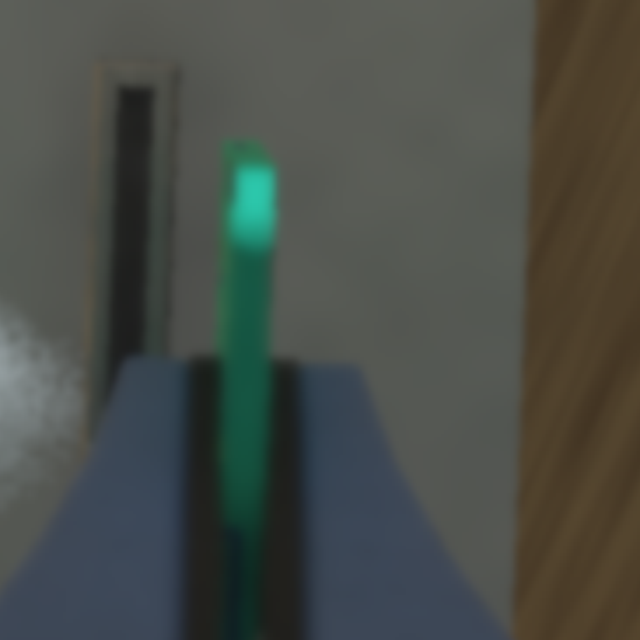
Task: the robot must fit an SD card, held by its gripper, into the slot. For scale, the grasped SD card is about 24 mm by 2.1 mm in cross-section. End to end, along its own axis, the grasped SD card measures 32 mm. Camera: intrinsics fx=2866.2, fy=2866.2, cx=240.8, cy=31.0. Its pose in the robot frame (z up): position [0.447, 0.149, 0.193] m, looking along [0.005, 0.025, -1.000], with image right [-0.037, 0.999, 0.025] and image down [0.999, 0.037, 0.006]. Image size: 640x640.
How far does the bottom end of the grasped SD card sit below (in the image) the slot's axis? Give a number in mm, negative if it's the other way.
2.9
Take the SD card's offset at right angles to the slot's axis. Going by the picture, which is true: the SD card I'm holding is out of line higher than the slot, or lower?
lower
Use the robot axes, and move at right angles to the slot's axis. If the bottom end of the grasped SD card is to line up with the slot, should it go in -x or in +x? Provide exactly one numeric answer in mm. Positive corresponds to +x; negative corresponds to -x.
-2.6
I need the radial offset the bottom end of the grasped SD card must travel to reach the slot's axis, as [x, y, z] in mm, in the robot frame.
[-2.6, -6.5, 0.0]
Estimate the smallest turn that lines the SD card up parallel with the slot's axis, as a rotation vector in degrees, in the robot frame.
[0, 0, 0]
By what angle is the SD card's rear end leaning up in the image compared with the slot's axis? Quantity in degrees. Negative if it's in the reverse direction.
0
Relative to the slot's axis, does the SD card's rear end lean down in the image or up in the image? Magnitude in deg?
0 deg
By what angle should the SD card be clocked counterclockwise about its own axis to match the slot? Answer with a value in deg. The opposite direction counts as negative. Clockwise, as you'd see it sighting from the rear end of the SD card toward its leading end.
0
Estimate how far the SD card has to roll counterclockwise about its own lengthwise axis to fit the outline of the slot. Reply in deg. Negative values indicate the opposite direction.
0
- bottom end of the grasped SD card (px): (233, 340)
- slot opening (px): (129, 277)
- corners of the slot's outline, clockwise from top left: (117, 84), (155, 85), (140, 470), (102, 468)
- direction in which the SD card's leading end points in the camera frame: [-0.02, 0.00, 1.00]
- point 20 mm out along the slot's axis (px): (124, 309)
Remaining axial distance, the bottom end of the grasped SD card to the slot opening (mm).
Can't tell exactly from nearly end-on: probably 0 to 15 mm. A look from the side would settle it.
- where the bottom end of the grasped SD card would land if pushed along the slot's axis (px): (229, 322)
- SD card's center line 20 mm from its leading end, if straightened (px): (241, 383)
